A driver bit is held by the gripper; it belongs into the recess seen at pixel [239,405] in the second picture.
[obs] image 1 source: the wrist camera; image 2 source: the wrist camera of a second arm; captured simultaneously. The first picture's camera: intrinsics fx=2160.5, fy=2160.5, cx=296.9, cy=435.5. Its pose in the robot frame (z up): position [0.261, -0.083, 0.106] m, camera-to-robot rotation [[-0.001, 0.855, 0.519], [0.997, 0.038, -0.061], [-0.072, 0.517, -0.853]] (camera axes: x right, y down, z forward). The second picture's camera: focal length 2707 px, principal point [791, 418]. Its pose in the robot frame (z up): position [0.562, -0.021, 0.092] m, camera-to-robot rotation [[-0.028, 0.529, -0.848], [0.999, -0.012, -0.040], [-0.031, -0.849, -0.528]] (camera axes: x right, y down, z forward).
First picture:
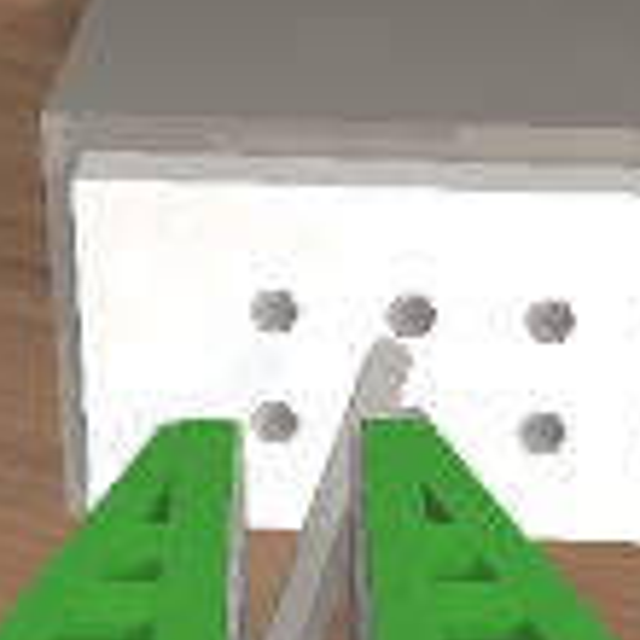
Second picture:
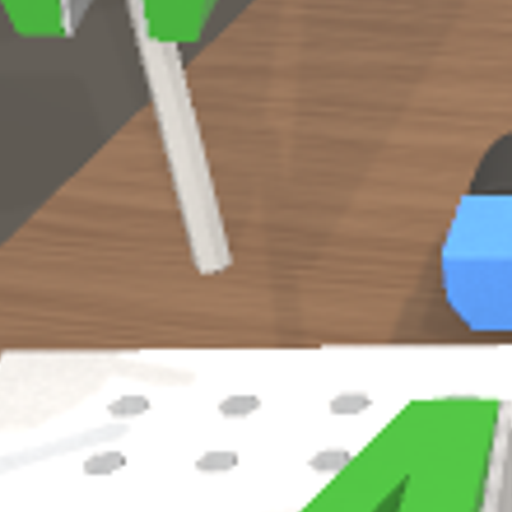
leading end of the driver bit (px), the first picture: [389, 356]
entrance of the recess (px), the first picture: [411, 316]
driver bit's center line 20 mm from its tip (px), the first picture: [345, 483]
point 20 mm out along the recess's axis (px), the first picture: [403, 450]
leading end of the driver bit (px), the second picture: [214, 267]
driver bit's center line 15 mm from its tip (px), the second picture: [176, 120]
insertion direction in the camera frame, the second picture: [0.03, 0.85, 0.53]
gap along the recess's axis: 1.32 cm
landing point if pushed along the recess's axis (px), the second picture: [233, 385]
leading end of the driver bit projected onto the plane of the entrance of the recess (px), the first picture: [395, 273]

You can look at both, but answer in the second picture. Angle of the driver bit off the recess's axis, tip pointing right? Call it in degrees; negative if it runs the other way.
5

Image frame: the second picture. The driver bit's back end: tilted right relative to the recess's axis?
no

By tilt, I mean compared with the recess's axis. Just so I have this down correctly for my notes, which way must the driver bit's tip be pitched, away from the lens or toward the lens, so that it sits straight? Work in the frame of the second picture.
Away

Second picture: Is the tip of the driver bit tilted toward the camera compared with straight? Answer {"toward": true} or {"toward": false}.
{"toward": true}

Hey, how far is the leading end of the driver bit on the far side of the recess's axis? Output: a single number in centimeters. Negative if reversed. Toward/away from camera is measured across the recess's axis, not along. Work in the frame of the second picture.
0.39

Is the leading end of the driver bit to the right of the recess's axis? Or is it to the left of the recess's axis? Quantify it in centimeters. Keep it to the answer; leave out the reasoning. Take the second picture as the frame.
left, 0.02 cm

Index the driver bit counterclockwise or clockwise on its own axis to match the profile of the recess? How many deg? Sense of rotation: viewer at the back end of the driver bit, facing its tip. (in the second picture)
Unclear from this view: probably between 26° clockwise and 8° counterclockwise. I'd look again from closer, or from another side.
